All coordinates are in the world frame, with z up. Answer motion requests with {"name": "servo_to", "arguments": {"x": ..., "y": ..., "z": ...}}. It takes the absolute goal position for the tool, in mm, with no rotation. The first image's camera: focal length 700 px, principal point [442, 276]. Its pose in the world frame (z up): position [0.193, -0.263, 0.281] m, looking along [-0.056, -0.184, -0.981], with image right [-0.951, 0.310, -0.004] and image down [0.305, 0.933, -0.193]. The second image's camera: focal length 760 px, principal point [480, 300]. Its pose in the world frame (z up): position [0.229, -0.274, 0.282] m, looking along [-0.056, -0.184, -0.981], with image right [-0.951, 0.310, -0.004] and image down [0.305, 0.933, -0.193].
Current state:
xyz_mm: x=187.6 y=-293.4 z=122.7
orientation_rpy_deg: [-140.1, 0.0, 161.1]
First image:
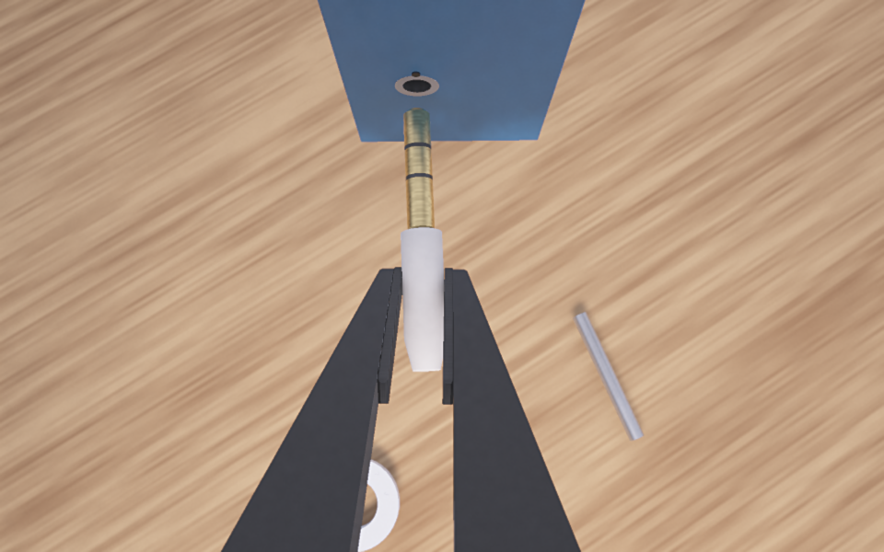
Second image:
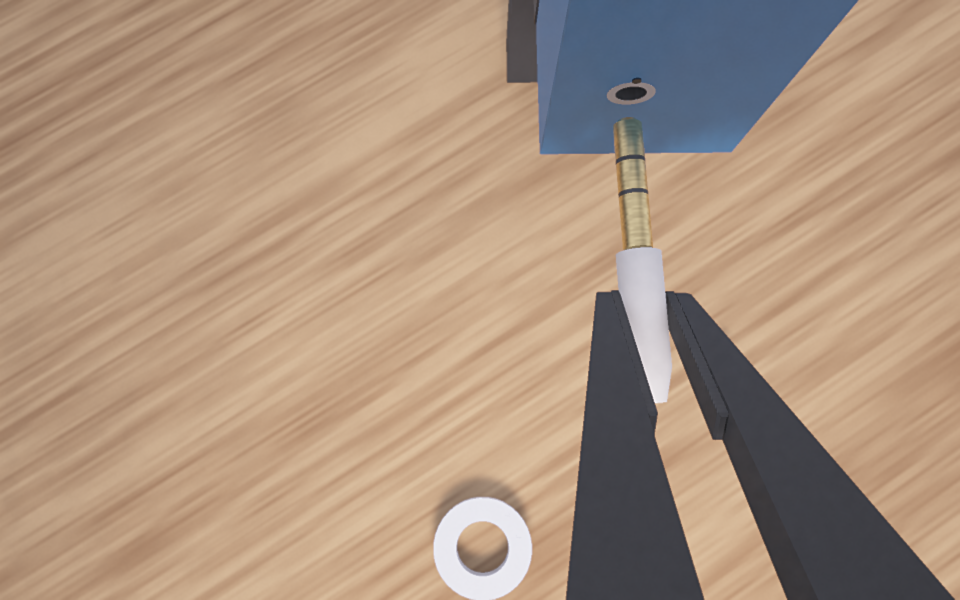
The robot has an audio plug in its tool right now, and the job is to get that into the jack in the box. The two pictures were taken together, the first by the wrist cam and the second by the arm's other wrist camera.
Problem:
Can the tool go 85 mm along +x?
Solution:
{"name": "servo_to", "arguments": {"x": 272.6, "y": -293.4, "z": 122.7}}
